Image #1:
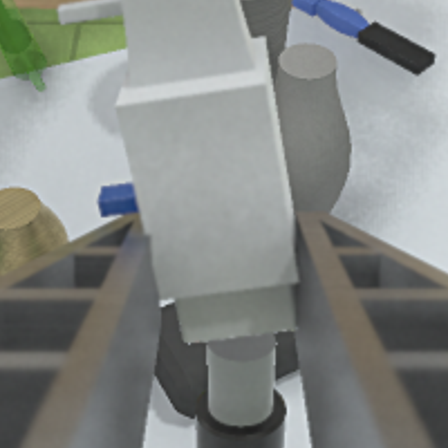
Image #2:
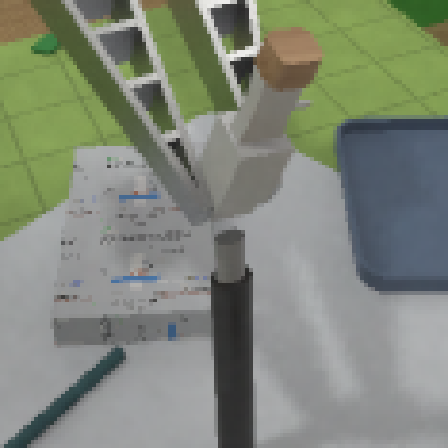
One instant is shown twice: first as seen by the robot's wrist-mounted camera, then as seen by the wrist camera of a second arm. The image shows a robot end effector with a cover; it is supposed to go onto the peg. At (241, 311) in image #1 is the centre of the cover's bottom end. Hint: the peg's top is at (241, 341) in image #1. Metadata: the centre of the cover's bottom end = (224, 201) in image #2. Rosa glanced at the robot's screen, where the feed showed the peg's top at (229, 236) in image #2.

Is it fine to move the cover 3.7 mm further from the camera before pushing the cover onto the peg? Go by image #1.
Not yet. Tilt the cover's tail end 10 degrees to the right and 18 degrees nearer to the camera, pivoting on its leading end. Then make that move, and guide it straight on.

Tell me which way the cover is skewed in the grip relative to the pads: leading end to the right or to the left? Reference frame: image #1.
Right
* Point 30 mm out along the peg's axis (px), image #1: (244, 197)
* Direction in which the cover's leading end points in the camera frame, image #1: [0.17, 0.90, 0.41]
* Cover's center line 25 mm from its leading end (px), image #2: (246, 153)
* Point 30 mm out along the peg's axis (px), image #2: (227, 163)
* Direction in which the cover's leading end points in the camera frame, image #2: [-0.25, 0.68, 0.68]
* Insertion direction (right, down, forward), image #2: [0.03, 0.85, 0.53]
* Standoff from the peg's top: 11.7 mm
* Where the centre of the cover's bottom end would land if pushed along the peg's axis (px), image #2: (225, 229)
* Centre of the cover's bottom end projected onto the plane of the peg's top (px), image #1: (240, 362)
